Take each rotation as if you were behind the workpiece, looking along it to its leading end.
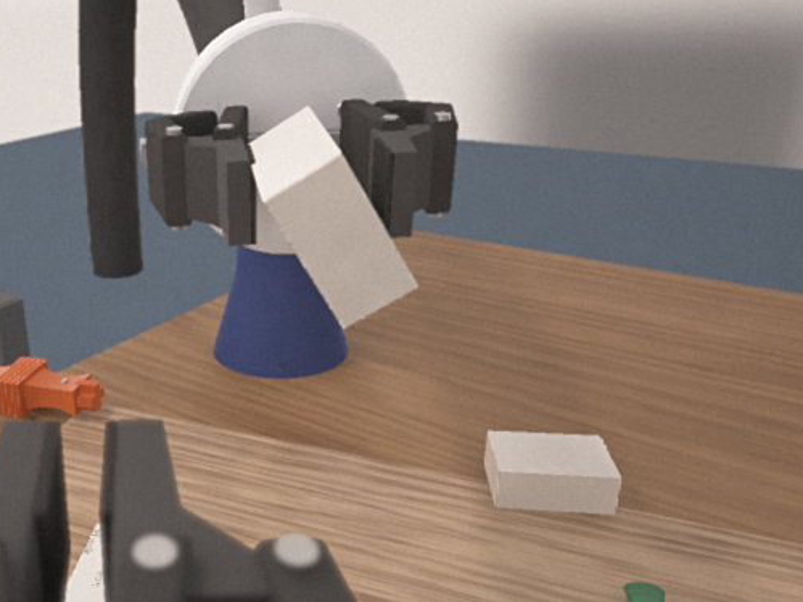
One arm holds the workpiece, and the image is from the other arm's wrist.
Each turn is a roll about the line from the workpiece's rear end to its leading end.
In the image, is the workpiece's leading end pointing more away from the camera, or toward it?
Toward
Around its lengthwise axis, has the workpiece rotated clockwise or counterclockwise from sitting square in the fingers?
Clockwise
